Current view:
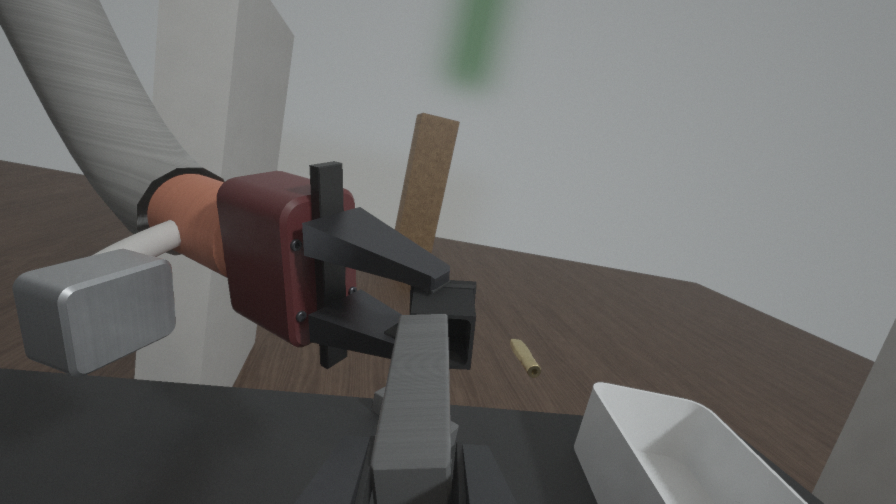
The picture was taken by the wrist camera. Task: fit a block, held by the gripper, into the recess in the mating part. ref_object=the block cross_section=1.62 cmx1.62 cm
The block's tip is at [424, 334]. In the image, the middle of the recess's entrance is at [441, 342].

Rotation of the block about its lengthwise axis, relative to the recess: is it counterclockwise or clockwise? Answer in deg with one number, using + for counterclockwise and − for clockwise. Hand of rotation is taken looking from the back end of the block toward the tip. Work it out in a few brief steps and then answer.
Across its tip, its midline runs from [403, 335] to [445, 333]
Matched to the recess, that would run from [403, 333] to [445, 335]
So it's rolled about 6° counterclockwise
Answer: +6
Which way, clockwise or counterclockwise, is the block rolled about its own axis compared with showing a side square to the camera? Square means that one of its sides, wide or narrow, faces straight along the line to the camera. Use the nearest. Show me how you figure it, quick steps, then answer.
Across its tip, its midline runs from [403, 335] to [445, 333]
Square to the camera, that would run from [403, 332] to [445, 335]
So it's rolled about 7° counterclockwise
Answer: Counterclockwise
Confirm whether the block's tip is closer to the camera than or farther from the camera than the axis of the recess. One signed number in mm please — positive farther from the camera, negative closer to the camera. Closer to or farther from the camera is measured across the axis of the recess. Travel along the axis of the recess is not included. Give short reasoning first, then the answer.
Tip at [424, 334], recess at [441, 342]
Gap along the axis ≈ 0.8 mm
Pushed straight in, it lands at [424, 333]
Its miss has a component of 8.7 px closer to the camera
Scale that way ≈ 2.43 px/mm
Offset = 8.7 / 2.43 = 3.6 mm
Answer: -3.6
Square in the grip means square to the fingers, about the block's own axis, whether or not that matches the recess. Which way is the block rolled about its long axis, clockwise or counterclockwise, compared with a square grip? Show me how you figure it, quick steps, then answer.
Across its tip, its midline runs from [403, 335] to [445, 333]
Square in the fingers, that would run from [403, 332] to [445, 335]
So it's rolled about 7° counterclockwise
Answer: Counterclockwise
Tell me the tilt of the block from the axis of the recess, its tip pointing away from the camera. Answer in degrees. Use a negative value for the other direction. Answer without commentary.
+3
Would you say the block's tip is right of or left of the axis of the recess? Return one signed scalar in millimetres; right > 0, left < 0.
-6.0
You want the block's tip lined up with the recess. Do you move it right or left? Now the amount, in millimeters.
Right, 6.0 mm
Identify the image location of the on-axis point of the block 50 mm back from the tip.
[415, 443]
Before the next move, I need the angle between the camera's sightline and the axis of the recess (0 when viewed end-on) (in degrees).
35°
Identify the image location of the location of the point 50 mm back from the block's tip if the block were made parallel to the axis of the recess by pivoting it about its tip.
[416, 452]
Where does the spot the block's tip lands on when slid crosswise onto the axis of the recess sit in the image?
[441, 343]
